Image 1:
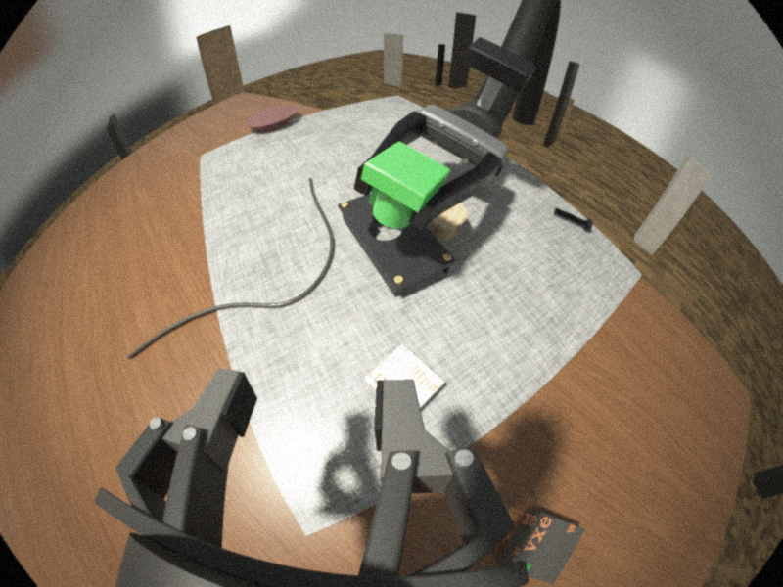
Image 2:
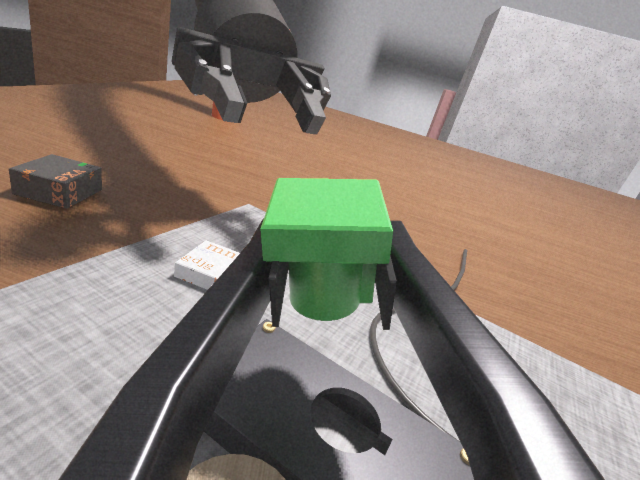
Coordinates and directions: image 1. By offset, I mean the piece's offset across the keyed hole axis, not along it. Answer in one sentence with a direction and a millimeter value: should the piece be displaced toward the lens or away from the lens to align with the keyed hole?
It should be displaced 27.9 mm away from the lens.

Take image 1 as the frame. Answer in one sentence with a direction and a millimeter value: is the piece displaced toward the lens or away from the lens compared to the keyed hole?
It is displaced 27.9 mm toward the lens.

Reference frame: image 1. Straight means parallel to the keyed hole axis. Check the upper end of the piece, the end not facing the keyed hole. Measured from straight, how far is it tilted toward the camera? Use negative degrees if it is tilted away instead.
4°

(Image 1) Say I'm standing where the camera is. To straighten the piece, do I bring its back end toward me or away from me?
Away

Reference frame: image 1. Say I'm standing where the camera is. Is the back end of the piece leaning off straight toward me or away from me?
Toward

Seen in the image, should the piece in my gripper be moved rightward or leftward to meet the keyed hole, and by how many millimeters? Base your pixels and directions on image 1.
Leftward, 6.0 mm

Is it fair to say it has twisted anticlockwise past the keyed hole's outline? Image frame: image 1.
Yes

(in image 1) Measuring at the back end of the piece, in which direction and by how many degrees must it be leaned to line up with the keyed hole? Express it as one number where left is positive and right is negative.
+13°

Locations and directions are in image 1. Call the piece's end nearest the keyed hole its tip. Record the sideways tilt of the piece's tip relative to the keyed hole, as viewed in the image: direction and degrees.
Left, 13°

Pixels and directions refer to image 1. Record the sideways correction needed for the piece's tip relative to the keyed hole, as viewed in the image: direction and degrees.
Right, 13°
